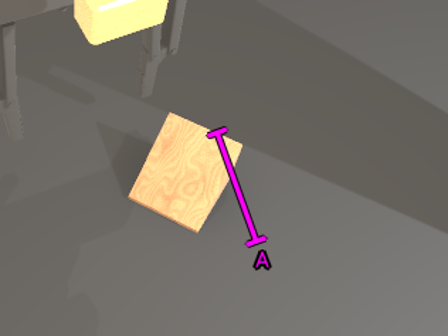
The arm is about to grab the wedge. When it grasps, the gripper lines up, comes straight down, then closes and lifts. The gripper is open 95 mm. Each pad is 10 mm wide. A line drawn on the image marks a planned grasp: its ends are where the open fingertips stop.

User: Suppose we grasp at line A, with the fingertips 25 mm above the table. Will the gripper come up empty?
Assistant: Yes.
